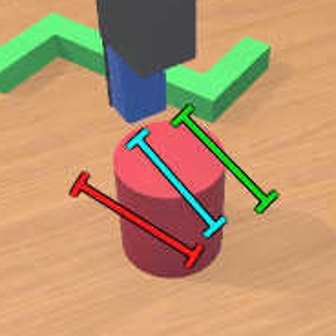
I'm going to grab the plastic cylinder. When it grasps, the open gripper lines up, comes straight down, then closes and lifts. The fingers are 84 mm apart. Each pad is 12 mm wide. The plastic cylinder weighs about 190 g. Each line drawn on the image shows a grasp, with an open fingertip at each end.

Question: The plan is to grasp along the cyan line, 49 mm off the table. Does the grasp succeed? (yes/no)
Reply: yes
